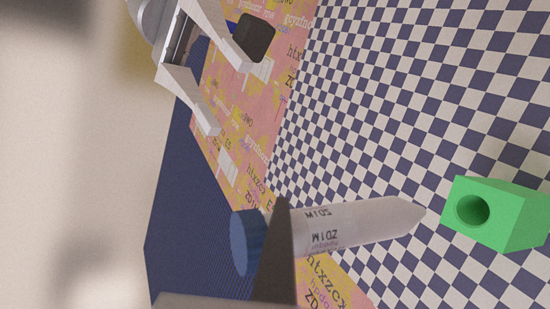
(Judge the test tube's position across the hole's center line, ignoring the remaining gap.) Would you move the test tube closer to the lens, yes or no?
No
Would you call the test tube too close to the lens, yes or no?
Yes
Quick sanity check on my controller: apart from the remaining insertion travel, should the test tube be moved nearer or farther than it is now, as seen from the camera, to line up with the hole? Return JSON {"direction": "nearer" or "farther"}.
{"direction": "farther"}
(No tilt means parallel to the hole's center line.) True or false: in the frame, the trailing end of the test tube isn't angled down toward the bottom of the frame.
False
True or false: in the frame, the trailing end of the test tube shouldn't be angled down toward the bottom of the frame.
True
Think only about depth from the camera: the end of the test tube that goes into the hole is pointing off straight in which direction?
Toward the camera
